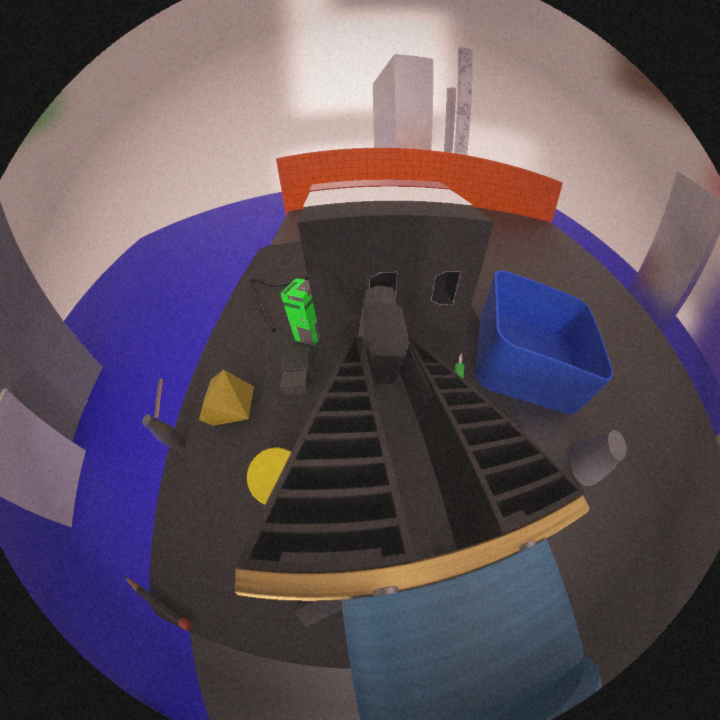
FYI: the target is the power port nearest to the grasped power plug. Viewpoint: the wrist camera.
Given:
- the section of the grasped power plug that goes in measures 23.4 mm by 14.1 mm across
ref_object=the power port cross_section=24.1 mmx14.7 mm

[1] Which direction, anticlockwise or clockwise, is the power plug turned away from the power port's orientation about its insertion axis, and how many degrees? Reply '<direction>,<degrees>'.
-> clockwise,9
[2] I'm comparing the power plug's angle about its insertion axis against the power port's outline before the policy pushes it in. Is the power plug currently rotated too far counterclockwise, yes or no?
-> No.
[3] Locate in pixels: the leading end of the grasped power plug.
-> [375, 303]
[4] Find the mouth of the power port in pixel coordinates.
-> [382, 290]
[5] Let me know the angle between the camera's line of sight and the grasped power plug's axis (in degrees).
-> 38
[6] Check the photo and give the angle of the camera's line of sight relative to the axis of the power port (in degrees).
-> 36
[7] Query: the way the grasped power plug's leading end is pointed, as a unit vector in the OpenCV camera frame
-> [-0.03, -0.78, 0.62]
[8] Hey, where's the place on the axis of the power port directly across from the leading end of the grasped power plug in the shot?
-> [384, 298]
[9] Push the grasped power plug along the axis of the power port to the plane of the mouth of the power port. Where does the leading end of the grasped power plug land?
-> [374, 295]
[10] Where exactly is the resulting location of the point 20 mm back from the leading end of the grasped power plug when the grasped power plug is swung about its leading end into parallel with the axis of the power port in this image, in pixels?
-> [380, 328]
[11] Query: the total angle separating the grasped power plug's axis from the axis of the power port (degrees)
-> 2
